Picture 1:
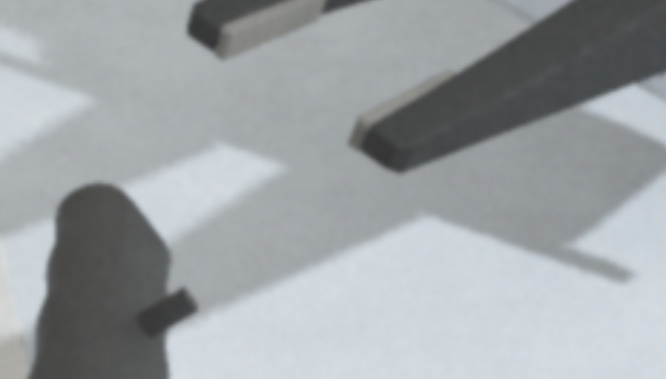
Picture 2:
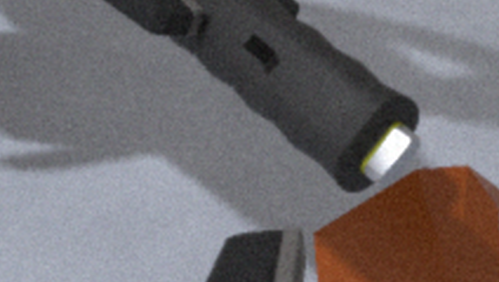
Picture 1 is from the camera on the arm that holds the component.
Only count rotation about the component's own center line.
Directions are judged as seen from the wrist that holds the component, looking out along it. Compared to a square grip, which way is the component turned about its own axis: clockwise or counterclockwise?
Counterclockwise
